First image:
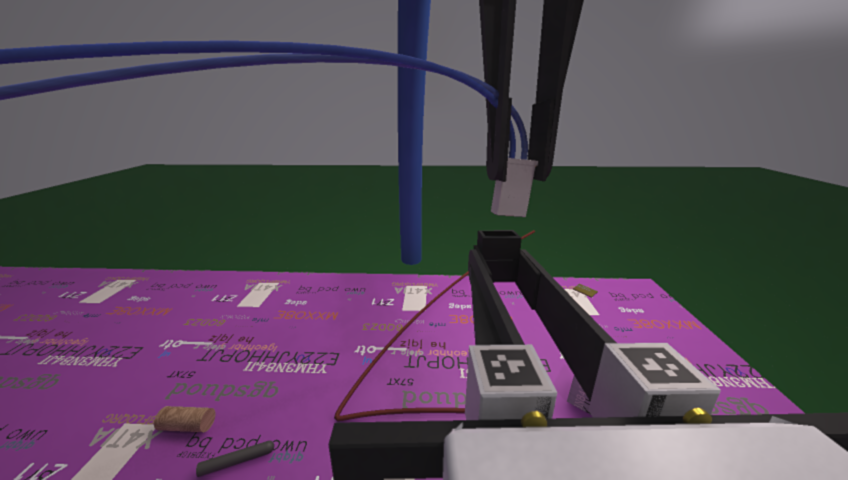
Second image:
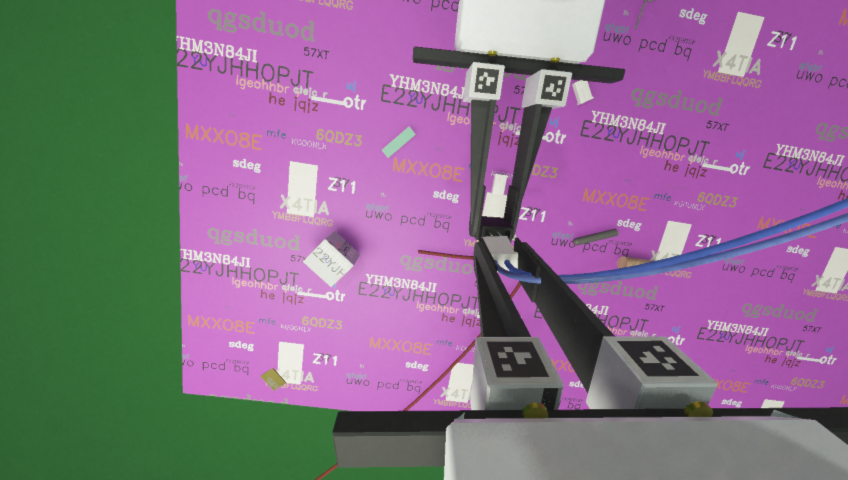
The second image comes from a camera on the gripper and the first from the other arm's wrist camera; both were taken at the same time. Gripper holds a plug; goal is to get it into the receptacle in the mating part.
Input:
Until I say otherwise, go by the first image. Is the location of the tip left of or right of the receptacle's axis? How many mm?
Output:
Right, 3.5 mm
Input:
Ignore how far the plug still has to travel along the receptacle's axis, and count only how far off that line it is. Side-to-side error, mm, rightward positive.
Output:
3.5 mm
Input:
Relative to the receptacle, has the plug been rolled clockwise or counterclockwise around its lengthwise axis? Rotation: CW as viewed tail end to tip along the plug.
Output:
Counterclockwise
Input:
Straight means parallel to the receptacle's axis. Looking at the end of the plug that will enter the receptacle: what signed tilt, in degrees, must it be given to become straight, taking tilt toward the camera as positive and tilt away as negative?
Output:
-3.0°
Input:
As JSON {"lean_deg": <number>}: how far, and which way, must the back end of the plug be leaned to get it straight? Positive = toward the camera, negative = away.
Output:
{"lean_deg": 3.0}
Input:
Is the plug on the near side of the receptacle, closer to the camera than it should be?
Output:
No
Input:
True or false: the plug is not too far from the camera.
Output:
False
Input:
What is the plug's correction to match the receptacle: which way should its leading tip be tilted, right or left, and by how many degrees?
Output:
Right, 4.9 degrees
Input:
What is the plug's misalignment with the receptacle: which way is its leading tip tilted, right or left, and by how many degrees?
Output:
Left, 4.9 degrees
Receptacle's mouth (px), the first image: x=499, y=233
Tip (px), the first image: x=508, y=214
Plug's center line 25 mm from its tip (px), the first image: x=517, y=161
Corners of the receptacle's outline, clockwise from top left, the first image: x=481, y=231, x=511, y=230, x=517, y=235, x=485, y=236
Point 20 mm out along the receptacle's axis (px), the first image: x=502, y=193
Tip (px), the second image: x=494, y=243
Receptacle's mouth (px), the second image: x=497, y=236
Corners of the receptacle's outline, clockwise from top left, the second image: x=485, y=228, x=511, y=230, x=508, y=244, x=483, y=242
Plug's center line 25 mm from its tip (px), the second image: x=500, y=261
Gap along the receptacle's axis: 9.4 mm
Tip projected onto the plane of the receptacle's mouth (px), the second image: x=490, y=237
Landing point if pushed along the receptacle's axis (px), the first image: x=506, y=232
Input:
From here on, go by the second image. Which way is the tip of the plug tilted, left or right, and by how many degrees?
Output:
Right, 5.6 degrees
